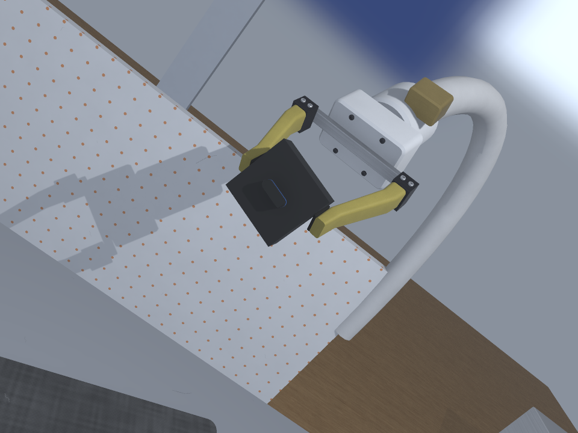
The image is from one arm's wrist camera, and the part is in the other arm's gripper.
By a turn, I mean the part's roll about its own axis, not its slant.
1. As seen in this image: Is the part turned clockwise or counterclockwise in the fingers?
Clockwise
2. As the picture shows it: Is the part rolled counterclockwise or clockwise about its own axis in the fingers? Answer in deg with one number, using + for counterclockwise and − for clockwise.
-15.6
